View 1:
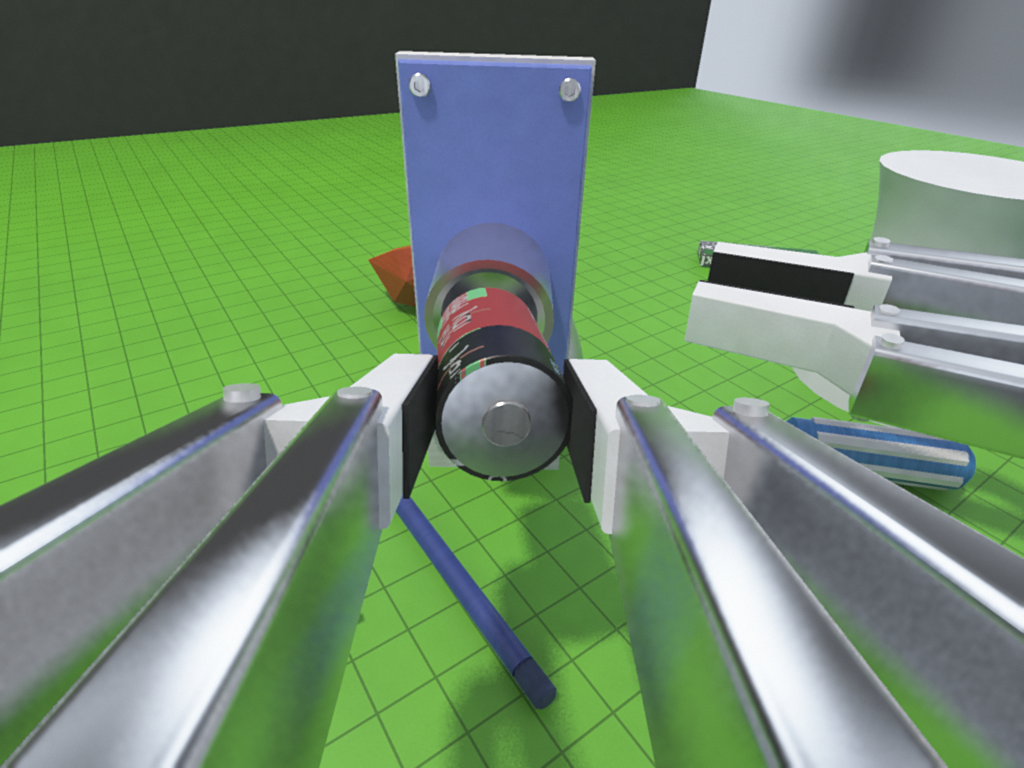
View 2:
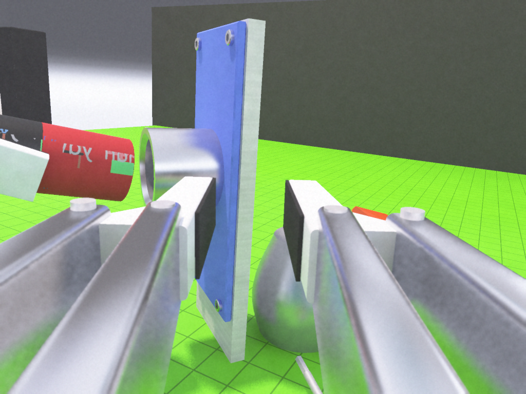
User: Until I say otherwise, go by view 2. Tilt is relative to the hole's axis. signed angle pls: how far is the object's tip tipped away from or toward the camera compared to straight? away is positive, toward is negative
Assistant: +9°

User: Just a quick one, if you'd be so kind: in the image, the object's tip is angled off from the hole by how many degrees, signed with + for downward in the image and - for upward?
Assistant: +10°

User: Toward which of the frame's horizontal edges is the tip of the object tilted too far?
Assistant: Toward the bottom edge
